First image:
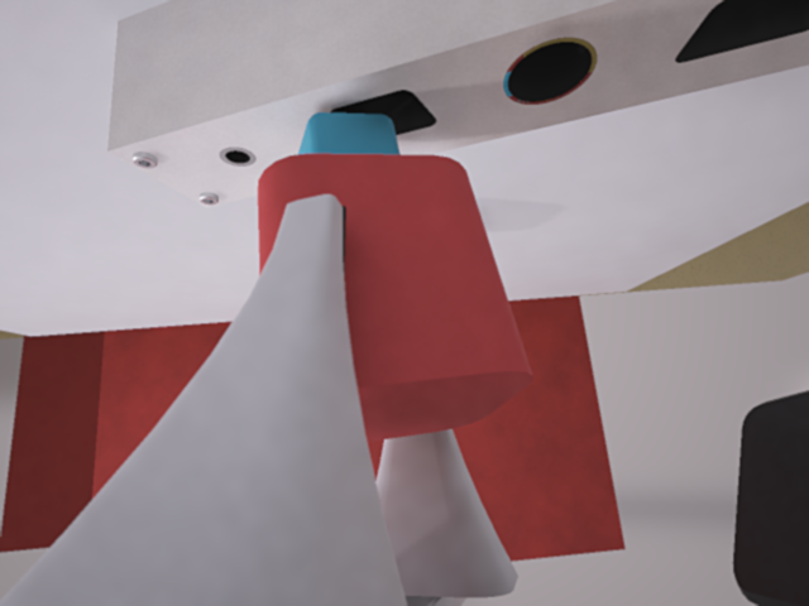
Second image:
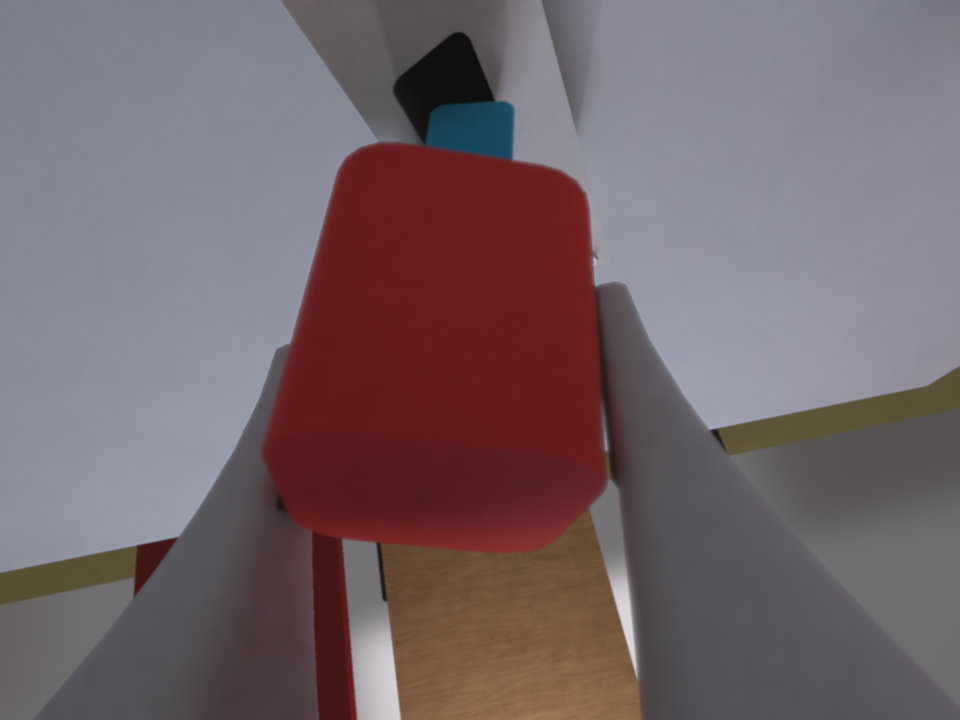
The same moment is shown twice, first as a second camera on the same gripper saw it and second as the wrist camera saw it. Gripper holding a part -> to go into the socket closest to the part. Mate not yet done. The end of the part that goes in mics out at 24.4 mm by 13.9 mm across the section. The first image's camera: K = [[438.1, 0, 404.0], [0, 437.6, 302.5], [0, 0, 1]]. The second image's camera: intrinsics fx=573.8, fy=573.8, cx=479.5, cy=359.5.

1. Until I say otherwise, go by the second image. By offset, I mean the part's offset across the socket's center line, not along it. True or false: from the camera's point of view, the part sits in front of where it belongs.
False

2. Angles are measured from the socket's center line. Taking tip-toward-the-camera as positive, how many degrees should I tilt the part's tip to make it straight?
6.9 degrees

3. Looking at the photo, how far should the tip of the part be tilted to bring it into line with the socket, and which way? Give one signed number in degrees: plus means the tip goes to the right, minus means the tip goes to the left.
-13.2°

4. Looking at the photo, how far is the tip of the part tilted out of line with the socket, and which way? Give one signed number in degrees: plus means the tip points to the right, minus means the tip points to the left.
13.2°

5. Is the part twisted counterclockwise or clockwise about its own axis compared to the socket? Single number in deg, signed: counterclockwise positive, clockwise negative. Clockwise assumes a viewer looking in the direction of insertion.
-28.5

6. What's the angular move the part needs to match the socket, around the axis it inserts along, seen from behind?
28.5 degrees counterclockwise
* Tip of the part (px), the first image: (349, 137)
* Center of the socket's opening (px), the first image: (378, 119)
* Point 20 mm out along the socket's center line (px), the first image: (384, 198)
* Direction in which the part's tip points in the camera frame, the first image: [-0.17, -0.87, 0.45]
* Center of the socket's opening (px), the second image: (452, 110)
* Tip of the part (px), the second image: (466, 153)
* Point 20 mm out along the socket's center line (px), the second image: (473, 195)
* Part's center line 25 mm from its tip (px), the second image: (455, 256)
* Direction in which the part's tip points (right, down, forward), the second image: [0.05, -0.85, 0.53]
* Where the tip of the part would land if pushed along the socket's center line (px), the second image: (462, 140)
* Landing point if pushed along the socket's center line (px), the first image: (348, 125)

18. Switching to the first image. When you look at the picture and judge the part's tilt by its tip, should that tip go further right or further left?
The tip should go further right.

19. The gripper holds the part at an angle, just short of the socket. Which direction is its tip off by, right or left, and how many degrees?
Left, 4.6 degrees

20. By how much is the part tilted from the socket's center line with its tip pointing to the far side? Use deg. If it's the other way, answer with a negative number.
14.2

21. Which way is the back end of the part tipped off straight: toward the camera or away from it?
The back end is tipped toward the camera.

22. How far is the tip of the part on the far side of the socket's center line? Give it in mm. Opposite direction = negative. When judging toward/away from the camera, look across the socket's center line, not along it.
1.6

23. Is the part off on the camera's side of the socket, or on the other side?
the other side
